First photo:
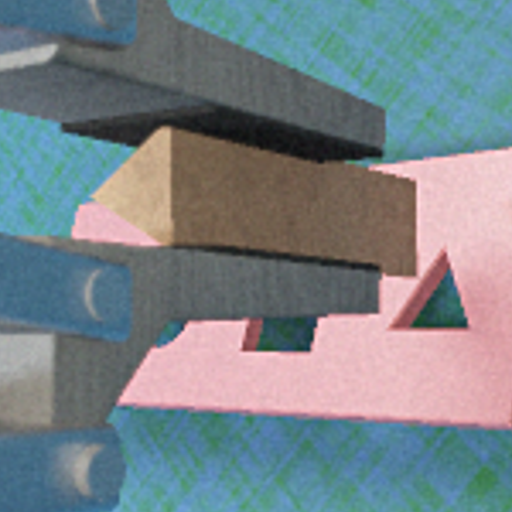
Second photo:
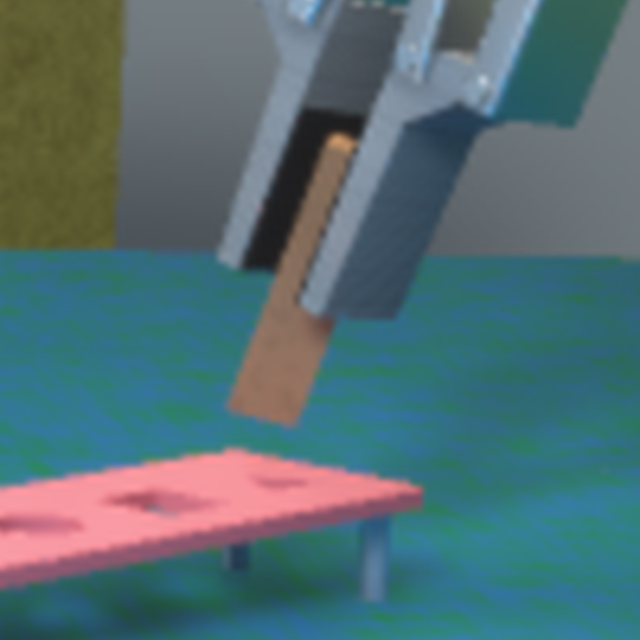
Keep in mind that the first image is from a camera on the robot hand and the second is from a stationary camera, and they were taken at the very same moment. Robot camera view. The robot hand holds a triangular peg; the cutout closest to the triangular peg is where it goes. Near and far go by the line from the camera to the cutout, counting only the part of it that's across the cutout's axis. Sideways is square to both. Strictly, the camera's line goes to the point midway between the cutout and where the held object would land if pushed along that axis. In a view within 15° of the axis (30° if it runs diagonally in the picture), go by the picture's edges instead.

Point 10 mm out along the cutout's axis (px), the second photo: (281, 424)
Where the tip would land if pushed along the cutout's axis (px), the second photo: (249, 476)
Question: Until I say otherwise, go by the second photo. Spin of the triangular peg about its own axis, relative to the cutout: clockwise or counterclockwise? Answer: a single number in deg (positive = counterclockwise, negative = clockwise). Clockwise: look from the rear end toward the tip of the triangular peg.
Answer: -27
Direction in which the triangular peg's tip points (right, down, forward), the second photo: [-0.34, 0.92, 0.19]
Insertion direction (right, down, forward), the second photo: [-0.04, 1.00, 0.08]
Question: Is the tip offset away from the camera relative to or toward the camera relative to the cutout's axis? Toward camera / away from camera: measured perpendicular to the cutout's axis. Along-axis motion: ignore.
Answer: Away
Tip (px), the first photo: (392, 232)
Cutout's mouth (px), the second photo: (279, 481)
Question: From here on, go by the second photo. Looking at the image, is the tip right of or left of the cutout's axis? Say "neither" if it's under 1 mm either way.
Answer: Left
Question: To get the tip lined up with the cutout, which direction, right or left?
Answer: Right
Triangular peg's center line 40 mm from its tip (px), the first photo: (205, 199)
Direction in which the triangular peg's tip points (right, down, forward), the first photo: [0.57, -0.01, 0.82]
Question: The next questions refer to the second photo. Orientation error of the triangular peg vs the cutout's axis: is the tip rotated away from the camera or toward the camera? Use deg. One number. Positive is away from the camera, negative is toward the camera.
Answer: 6
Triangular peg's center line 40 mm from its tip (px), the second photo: (332, 199)
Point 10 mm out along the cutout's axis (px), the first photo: (393, 277)
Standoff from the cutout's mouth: 11.7 mm
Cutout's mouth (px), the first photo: (433, 301)
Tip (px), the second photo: (252, 409)
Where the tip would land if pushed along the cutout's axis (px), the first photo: (439, 261)
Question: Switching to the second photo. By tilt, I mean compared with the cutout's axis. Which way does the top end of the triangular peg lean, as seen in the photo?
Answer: Right
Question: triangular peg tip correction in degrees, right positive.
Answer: 18
